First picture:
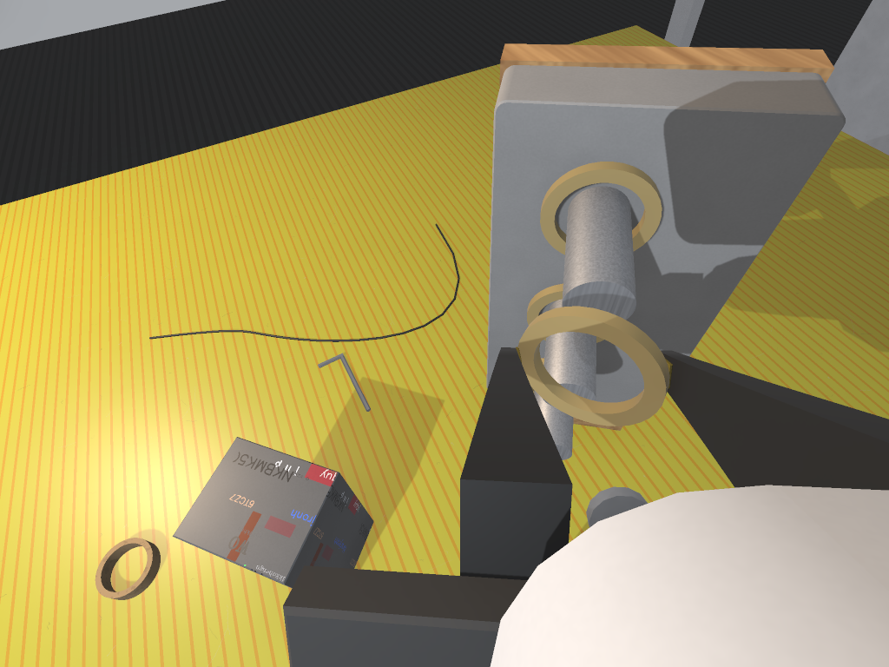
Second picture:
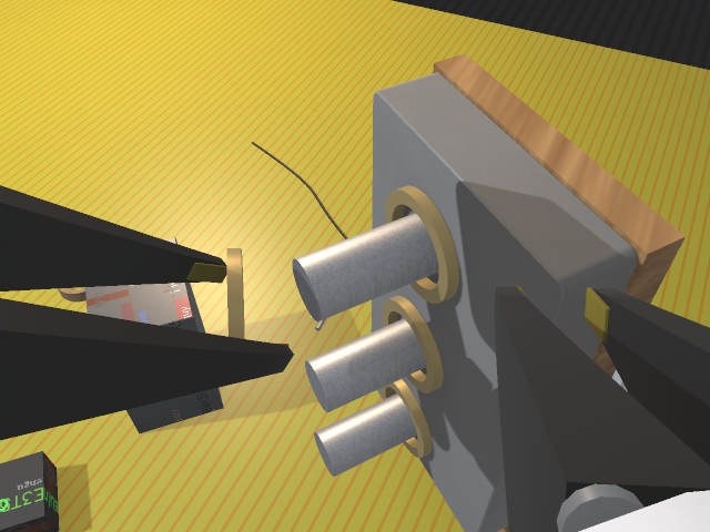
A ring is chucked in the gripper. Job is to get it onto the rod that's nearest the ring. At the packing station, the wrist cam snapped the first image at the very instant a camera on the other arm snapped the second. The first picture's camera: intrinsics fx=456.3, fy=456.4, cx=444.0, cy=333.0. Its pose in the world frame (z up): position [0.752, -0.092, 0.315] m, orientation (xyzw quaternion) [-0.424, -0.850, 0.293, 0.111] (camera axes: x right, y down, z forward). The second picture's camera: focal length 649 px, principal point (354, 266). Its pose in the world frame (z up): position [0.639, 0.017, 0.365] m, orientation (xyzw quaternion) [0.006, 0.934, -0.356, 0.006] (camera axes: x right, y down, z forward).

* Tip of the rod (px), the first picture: (598, 305)
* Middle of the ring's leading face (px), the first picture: (590, 364)
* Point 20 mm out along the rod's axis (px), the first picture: (598, 359)
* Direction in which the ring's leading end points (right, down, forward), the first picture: [0.51, -0.63, 0.59]
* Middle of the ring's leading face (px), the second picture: (243, 313)
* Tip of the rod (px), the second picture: (305, 290)
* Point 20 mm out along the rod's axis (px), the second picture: (247, 313)
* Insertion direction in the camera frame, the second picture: [0.89, -0.35, 0.30]
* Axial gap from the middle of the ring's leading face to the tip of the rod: 21 mm
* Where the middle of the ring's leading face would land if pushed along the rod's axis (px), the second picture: (303, 289)
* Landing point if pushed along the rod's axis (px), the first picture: (591, 307)

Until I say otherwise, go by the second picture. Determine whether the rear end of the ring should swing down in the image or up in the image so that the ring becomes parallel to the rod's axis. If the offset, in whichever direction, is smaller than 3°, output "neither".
Down

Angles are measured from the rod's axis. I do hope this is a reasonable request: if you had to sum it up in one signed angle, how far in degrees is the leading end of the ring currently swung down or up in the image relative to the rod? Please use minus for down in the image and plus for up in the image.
-19.7°

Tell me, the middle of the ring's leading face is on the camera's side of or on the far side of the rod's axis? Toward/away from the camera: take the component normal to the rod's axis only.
Far side

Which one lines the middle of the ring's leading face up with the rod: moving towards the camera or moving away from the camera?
Towards

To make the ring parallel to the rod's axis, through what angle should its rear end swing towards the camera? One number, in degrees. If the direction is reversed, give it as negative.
5.7
